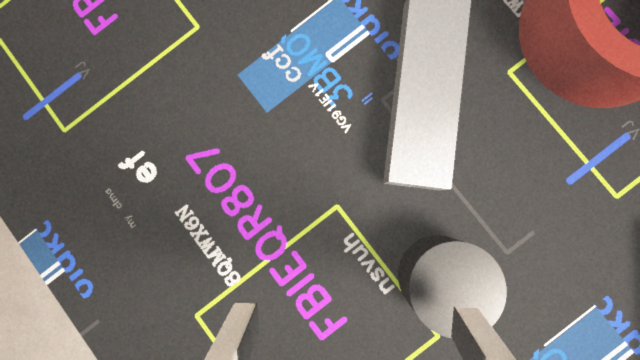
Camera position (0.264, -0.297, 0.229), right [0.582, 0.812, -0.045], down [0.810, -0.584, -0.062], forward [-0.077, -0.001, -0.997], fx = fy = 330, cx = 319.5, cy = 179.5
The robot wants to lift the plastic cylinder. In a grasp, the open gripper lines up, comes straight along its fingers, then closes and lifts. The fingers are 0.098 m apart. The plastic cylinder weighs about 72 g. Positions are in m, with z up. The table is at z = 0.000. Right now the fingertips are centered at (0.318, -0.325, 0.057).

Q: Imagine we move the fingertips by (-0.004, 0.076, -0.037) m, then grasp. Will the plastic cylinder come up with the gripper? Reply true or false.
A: false

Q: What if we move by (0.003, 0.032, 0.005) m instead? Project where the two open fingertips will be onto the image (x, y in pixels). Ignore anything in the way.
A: (311, 288) and (512, 292)

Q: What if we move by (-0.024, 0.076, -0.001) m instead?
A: (350, 192) and (543, 193)

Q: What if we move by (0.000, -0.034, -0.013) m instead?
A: (214, 344) and (393, 349)
